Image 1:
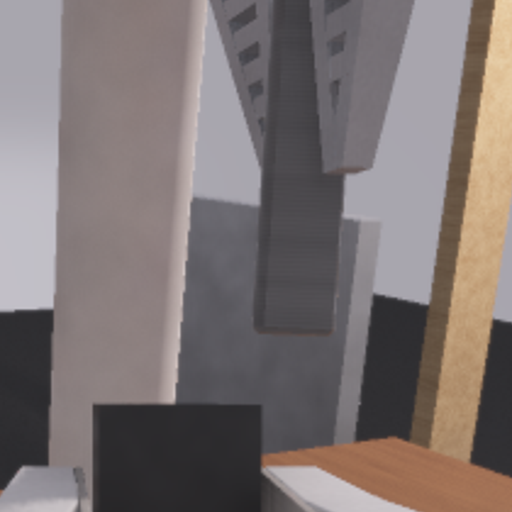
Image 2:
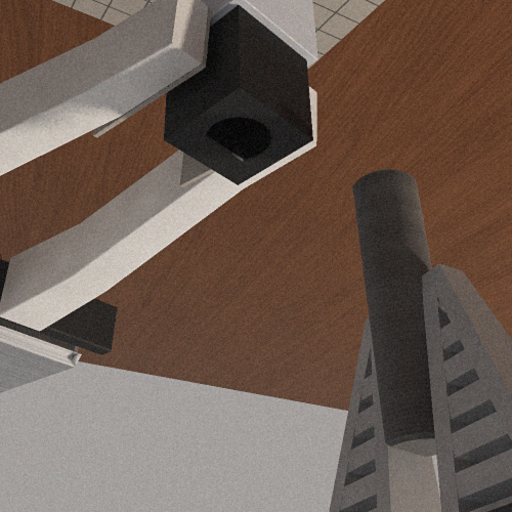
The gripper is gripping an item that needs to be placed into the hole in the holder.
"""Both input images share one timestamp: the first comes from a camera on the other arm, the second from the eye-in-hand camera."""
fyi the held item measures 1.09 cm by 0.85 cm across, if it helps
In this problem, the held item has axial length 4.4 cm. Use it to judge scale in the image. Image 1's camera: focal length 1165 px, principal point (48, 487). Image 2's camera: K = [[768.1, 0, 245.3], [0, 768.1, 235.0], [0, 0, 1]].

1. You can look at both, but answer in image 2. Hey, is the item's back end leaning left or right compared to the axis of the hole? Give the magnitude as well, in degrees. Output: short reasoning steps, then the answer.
Tip at (383, 185)
30 mm back along its center line: (408, 354)
If it were straight, that would be at (406, 350)
The difference has a component of 3.1 px right
At about 6.93 px/mm, that's 3.1 / 6.93 = 0.4 mm
Its back end leans asin(0.4 / 30) = 1° that way, so its tip points left
=> Right, 1°

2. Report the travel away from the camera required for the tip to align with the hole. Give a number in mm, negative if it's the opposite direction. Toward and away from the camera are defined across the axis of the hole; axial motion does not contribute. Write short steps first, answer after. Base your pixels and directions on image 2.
Image 2: tip at (383, 185), hole at (238, 140)
Image 1: tip at (292, 334), hole at (172, 404)
Let g be the gap along the axis, d the offset away from image 2's camera, and s the offset to the right in image 2
s ≈ 23.7 mm
In image 2 it looks 7.8 mm out along the axis: 0.76 g + 0.64 d - 0.08 s = 7.8
In image 1 it looks 15.7 mm across the axis (right is positive): 0.86 d + 0.52 s = 15.7
Solving: g = 9.5 mm, d = 3.9 mm
=> -3.9

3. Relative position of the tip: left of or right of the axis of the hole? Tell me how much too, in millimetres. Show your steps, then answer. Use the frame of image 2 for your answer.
Tip at (383, 185), hole at (238, 140)
Gap along the axis ≈ 9.1 mm
Pushed straight in, it lands at (377, 143)
Its miss has a component of 137.9 px right
Scale that way ≈ 5.82 px/mm
Offset = 137.9 / 5.82 = 23.7 mm
=> Right, 23.7 mm

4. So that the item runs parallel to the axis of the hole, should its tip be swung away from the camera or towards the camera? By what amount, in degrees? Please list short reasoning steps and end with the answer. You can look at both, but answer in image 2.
If it were straight, the item would be seen about 54° from end-on
It's seen about 57° from end-on
Its back end leans 57 - 54 = 3° away from the camera, so its tip points towards the camera
=> Away, 3°
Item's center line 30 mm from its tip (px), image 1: (308, 102)
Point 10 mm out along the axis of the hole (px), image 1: (173, 319)
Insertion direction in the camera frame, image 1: [0.00, 1.00, 0.08]
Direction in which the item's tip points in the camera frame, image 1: [-0.05, 0.99, 0.10]
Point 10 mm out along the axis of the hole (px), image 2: (239, 186)
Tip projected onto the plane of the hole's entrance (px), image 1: (291, 403)
